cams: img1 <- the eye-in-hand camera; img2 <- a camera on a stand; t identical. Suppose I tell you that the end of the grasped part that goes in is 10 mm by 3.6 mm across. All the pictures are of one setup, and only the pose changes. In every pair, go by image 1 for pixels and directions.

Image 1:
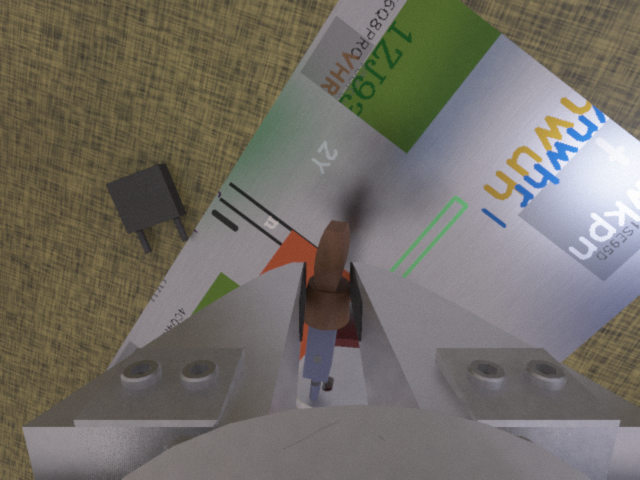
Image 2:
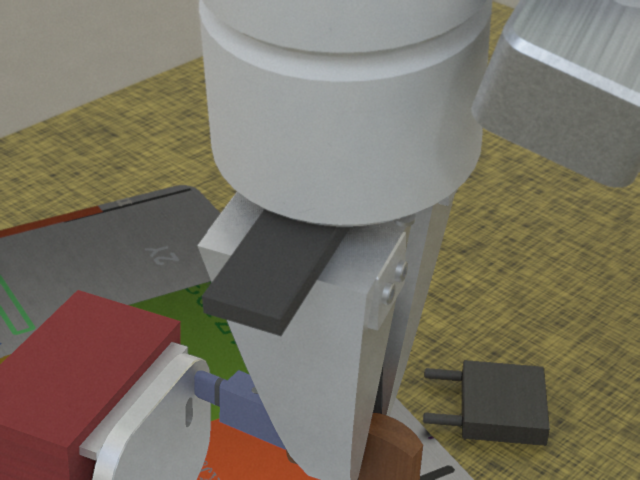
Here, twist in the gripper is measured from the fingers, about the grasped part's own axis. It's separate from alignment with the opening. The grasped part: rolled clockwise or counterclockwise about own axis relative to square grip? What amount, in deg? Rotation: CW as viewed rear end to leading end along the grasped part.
10.6° clockwise
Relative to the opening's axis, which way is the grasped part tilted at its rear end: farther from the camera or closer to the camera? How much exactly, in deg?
1.8° closer
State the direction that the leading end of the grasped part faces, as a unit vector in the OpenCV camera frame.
[-0.12, 0.95, 0.29]
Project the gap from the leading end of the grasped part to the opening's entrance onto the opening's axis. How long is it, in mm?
0 mm

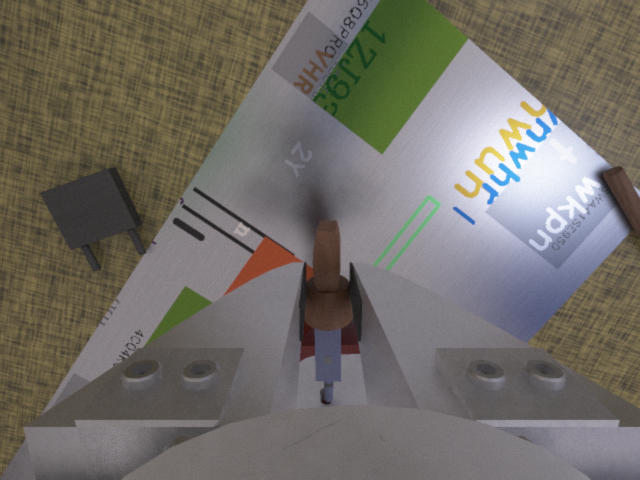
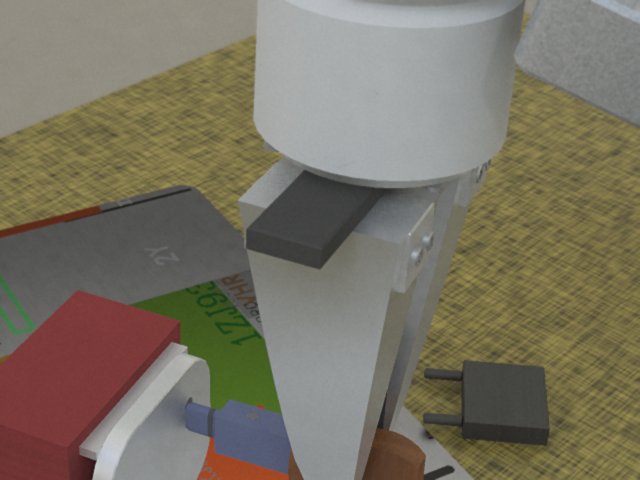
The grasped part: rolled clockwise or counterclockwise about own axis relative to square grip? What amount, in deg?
3.1° clockwise
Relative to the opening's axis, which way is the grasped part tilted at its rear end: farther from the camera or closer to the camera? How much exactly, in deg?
1.6° closer
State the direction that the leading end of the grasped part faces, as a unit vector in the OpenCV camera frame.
[0.01, 0.96, 0.28]
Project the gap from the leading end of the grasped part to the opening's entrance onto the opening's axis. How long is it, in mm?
0 mm

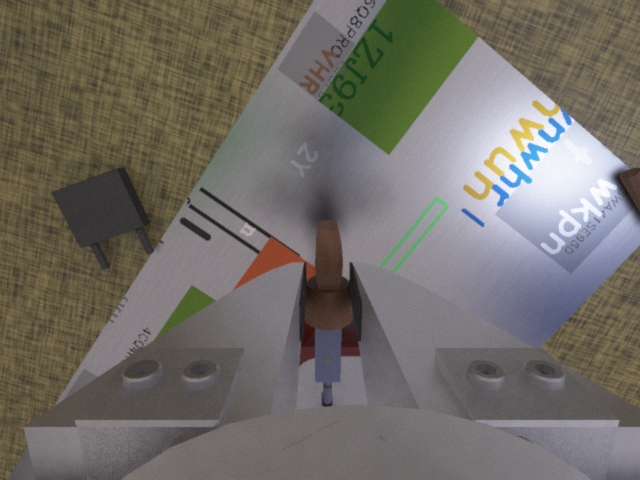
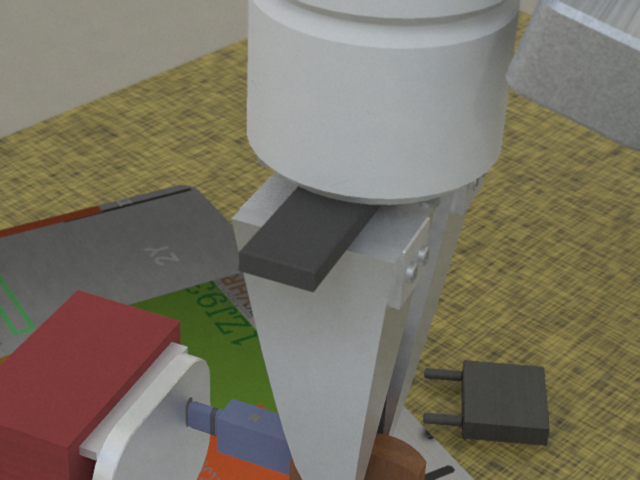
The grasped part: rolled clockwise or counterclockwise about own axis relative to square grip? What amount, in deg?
0.0°
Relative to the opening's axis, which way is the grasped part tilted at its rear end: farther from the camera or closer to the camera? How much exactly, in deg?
0.1° closer
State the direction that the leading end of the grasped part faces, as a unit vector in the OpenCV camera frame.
[0.00, 0.97, 0.26]
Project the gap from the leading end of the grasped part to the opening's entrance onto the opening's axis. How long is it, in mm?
1 mm

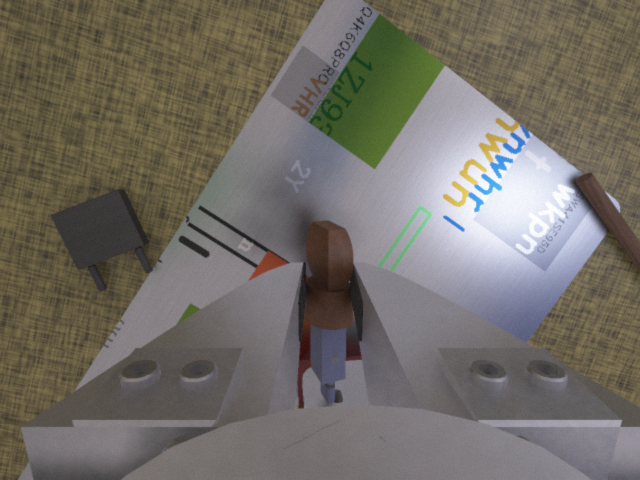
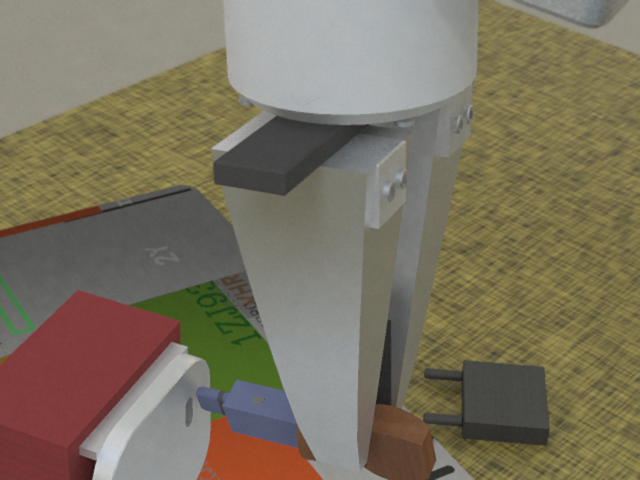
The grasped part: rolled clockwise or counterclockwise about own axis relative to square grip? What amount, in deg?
21.6° counterclockwise
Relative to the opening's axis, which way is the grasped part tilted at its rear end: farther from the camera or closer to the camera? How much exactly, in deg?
6.6° closer
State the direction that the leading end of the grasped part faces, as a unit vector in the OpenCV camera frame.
[0.00, 0.97, 0.26]
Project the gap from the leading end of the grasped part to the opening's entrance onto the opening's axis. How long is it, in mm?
2 mm

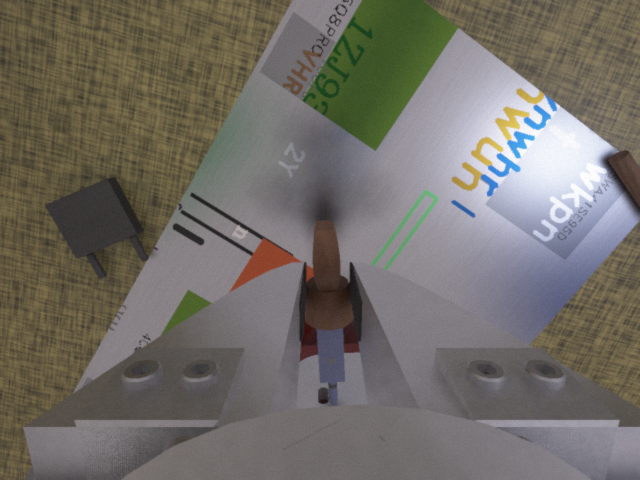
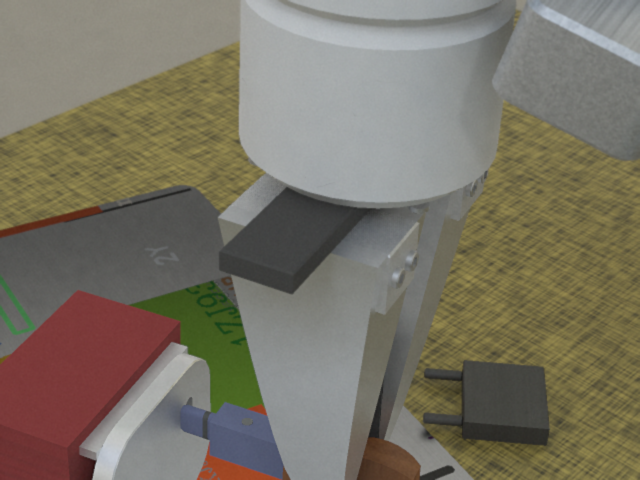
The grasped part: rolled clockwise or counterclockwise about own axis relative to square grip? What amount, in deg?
0.0°
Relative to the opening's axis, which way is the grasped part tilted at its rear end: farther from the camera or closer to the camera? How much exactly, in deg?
0.0°
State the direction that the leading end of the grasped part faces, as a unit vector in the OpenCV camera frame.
[0.05, 0.96, 0.26]
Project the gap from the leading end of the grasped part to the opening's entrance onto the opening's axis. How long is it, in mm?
0 mm

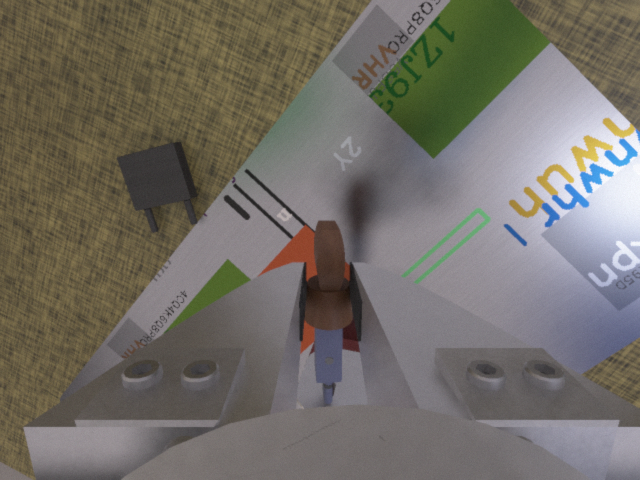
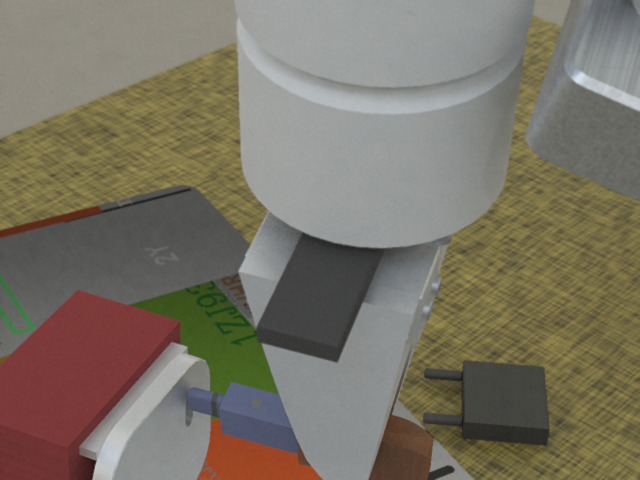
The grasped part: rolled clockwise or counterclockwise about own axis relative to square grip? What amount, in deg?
4.1° counterclockwise
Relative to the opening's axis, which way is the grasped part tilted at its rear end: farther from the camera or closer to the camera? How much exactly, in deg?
2.4° farther
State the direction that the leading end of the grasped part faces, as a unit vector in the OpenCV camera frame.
[0.00, 0.97, 0.26]
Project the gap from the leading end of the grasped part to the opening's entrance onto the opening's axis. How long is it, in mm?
0 mm
